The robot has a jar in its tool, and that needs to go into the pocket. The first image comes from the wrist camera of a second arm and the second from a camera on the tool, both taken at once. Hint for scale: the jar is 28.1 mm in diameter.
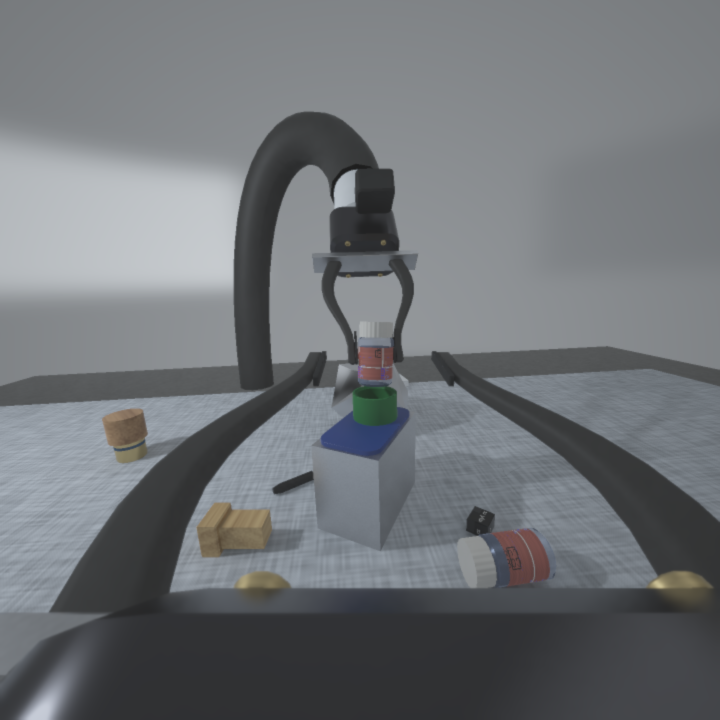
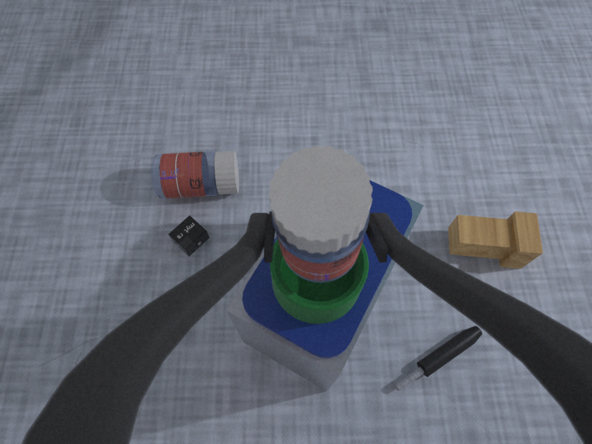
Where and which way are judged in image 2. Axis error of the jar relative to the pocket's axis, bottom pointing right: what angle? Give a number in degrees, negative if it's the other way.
2
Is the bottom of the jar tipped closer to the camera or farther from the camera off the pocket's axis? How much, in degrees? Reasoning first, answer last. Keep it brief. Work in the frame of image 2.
If it were straight, the jar would be seen about 23° from end-on
It's seen about 16° from end-on
Its top leans 23 - 16 = 7° closer to the camera, so its bottom points farther from the camera
Final answer: farther, 7 deg
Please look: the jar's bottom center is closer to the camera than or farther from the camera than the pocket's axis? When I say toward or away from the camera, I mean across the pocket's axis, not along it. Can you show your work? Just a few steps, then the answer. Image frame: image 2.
Image 2: bottom at (320, 245), pocket at (319, 261)
Image 1: bottom at (374, 384), pocket at (374, 391)
Let g be the gap along the axis, d the offset away from image 2's camera, and s the offset to the right in image 2
s ≈ -0.6 mm
In image 2 it looks 5.7 mm out along the axis: 0.35 g + 0.93 d = 5.7
In image 1 it looks 6.3 mm out along the axis: 0.94 g - 0.33 d + 0.02 s = 6.3
Solving: g = 7.8 mm, d = 3.2 mm
Final answer: farther
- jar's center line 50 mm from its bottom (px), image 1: (376, 322)
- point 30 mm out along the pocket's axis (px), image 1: (373, 356)
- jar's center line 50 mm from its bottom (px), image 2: (320, 192)
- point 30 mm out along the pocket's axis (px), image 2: (324, 228)
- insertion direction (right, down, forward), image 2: [0.00, 0.43, 0.90]
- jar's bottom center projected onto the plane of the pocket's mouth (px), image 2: (319, 253)
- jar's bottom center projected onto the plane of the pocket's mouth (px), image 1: (375, 393)
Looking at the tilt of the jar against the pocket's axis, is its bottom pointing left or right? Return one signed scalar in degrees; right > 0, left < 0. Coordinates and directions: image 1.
-3
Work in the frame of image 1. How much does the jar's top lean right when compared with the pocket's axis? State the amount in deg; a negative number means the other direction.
3
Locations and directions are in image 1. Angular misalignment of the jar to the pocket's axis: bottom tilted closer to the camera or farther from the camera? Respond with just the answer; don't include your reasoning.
closer
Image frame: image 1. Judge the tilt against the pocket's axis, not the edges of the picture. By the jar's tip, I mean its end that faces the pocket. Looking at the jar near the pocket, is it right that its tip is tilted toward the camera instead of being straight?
Yes
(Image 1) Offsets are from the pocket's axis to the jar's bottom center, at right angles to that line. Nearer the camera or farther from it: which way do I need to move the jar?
Farther from it.
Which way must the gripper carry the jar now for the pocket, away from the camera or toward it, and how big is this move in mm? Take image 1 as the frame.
Away from the camera, 3.2 mm.
